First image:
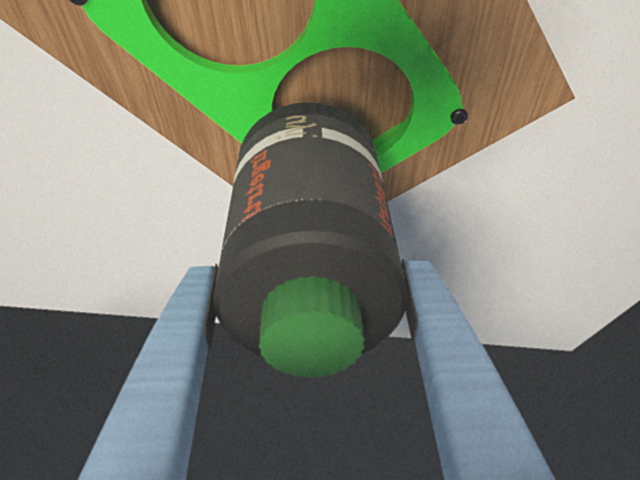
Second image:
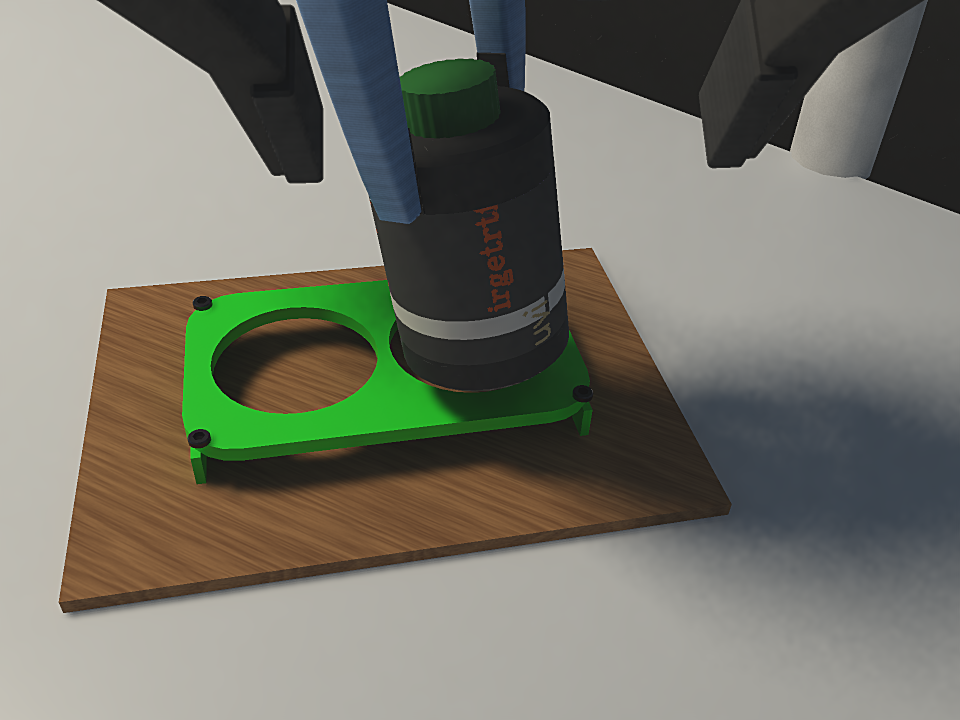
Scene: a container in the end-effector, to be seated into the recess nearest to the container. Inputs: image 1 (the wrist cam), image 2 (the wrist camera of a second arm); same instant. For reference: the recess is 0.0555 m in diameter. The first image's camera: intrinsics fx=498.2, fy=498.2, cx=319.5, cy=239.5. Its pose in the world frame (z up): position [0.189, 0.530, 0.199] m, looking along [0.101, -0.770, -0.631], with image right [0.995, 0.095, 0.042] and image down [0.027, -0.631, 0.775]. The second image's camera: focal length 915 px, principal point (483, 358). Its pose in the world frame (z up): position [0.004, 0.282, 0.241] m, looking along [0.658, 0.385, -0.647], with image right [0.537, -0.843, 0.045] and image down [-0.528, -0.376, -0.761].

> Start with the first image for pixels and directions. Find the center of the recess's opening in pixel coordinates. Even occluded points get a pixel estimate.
(342, 113)

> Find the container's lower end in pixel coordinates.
(307, 164)

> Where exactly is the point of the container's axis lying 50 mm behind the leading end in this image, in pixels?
(309, 248)

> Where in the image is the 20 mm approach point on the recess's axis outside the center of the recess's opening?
(346, 146)

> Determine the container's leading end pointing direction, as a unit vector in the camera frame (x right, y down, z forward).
[-0.03, -0.64, 0.76]

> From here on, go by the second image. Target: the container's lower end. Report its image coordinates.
(486, 343)

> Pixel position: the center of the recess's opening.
(468, 339)

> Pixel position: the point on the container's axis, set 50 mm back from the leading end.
(465, 204)

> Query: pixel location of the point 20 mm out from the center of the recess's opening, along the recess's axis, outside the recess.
(470, 292)

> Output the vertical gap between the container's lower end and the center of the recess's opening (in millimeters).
13.8 mm

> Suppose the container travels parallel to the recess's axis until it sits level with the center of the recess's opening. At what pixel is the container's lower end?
(484, 375)

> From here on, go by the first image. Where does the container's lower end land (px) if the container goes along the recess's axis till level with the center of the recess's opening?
(306, 141)

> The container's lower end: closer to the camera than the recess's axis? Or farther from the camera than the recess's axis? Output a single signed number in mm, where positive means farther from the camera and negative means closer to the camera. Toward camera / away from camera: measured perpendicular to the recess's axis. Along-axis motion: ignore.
+12.7

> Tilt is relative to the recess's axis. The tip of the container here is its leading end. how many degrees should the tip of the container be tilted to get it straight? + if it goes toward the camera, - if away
+11°

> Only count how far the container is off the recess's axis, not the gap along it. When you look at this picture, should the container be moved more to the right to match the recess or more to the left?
right

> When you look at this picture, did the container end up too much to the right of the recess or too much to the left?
left

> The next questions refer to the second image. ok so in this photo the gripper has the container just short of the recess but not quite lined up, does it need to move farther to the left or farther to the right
farther to the left

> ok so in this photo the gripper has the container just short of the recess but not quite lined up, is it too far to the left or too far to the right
too far to the right

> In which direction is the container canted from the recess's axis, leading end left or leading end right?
right

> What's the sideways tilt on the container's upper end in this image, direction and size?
Left, 10°
